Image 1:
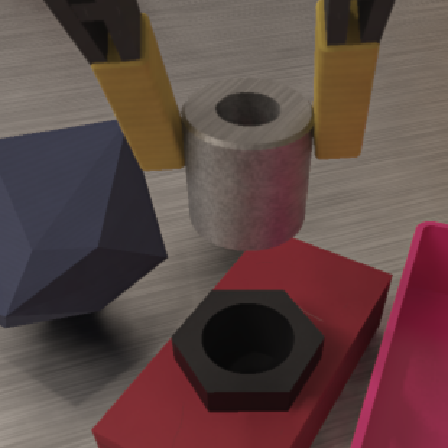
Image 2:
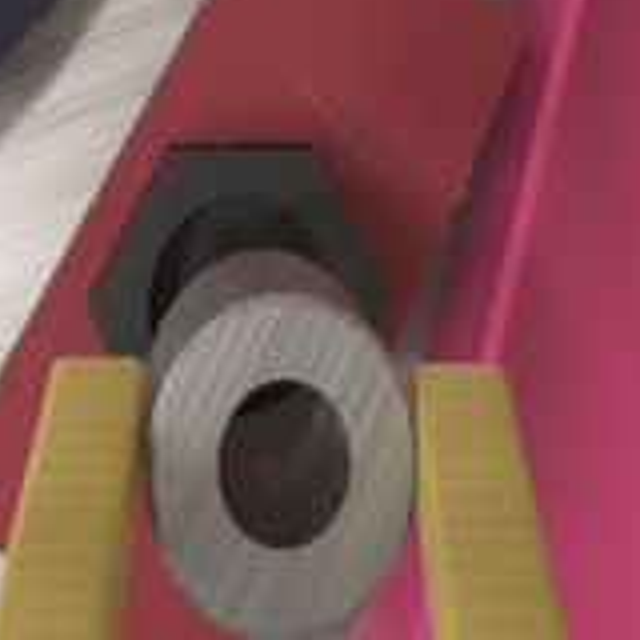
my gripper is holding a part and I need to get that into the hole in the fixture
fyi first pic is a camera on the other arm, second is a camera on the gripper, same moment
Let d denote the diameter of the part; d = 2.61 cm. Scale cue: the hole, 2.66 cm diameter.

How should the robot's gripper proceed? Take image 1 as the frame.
It's lined up and straight, so push it straight in.
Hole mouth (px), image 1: (248,337)
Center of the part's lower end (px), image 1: (247,212)
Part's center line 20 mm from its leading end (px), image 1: (248,130)
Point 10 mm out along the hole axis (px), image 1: (248,313)
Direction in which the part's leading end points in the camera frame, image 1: [-0.03, 0.62, 0.78]
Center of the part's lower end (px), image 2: (262,388)
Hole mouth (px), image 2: (239,301)
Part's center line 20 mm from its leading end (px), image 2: (279,446)
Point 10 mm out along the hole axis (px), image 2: (244,317)
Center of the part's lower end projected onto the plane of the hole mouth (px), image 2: (239,302)
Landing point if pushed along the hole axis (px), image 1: (247,337)
